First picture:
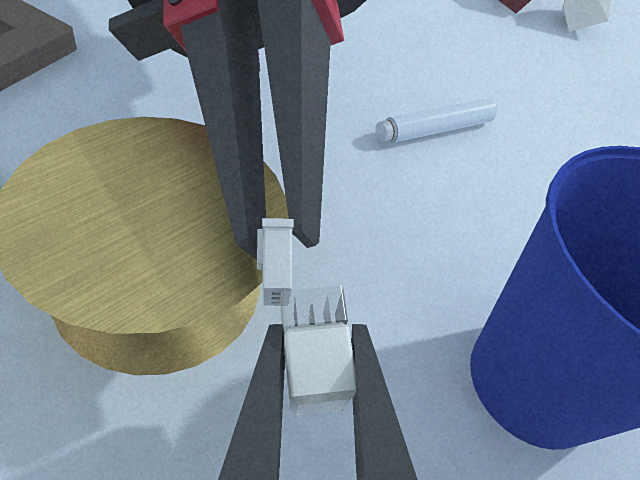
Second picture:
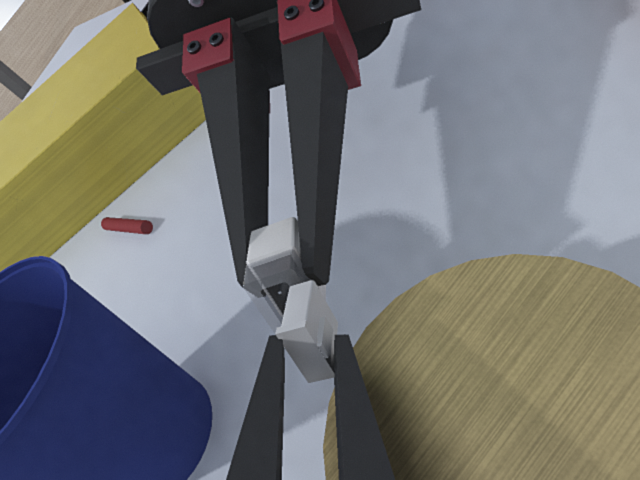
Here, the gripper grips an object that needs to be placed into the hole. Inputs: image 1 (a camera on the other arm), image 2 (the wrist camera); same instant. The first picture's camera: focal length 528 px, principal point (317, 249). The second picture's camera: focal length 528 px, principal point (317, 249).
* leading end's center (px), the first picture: (276, 298)
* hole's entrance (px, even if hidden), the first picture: (309, 304)
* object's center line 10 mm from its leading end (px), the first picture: (276, 258)
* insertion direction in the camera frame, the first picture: [0.12, 0.91, -0.39]
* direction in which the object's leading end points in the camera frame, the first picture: [0.02, 0.94, -0.34]
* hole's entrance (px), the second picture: (286, 307)
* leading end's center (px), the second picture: (314, 305)
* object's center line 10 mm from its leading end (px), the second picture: (310, 333)
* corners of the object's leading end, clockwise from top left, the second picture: (288, 286), (313, 278), (339, 323), (315, 329)
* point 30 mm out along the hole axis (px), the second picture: (282, 406)
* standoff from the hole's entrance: 2.2 mm
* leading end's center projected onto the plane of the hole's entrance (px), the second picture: (314, 298)
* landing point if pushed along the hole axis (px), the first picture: (277, 307)
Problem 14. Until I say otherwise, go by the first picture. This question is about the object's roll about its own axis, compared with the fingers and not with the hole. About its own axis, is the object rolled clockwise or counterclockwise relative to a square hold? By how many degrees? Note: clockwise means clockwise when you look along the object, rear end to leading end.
counterclockwise, 25 deg
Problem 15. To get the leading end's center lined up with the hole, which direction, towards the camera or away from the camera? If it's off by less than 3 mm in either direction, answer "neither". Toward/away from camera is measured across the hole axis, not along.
neither
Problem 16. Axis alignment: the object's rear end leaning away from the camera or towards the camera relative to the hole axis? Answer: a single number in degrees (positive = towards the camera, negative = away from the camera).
3
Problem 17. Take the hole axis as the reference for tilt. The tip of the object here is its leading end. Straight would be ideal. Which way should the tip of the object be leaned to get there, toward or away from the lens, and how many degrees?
Toward the lens, 3°
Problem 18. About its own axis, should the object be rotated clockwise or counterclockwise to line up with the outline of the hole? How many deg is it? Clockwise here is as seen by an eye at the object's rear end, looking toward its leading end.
clockwise, 2 deg
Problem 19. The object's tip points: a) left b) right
a
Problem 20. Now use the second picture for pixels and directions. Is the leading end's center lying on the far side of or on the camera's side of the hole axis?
camera's side
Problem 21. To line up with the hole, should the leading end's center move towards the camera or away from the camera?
away
